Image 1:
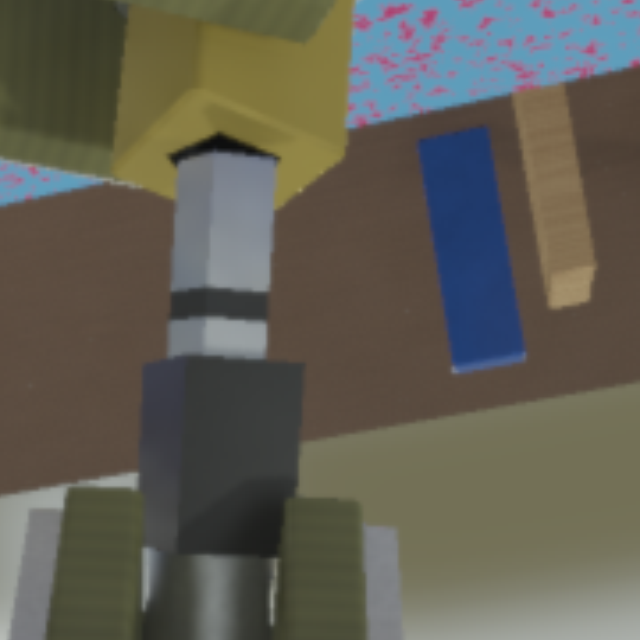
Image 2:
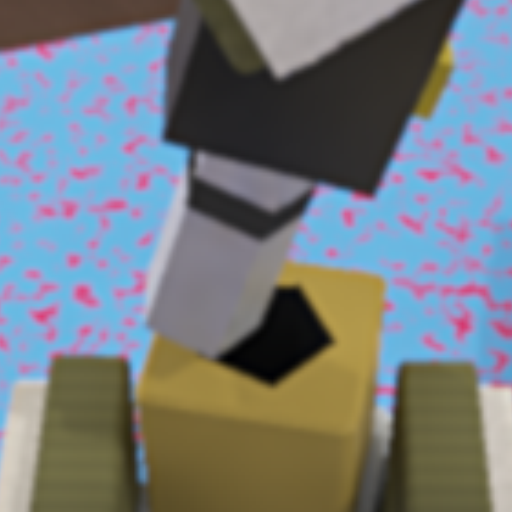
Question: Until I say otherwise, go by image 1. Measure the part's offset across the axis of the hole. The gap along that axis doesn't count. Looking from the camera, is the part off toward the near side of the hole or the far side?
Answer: Near side
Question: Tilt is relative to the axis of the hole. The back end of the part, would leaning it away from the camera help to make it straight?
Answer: No
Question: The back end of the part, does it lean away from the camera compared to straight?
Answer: Yes
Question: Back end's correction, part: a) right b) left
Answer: b
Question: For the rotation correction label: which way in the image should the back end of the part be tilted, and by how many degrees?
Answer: Left, 2°
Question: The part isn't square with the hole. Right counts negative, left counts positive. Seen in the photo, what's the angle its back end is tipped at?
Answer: -2°
